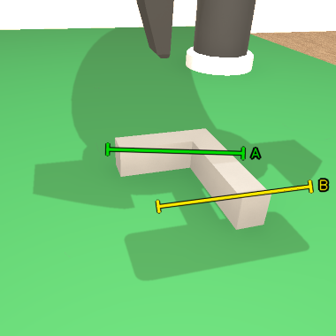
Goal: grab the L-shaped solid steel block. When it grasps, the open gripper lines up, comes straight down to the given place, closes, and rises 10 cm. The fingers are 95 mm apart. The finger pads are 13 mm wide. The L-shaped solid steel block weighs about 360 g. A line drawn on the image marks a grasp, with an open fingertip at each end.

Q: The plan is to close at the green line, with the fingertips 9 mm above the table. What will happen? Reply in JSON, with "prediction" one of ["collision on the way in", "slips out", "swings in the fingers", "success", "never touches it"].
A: {"prediction": "success"}
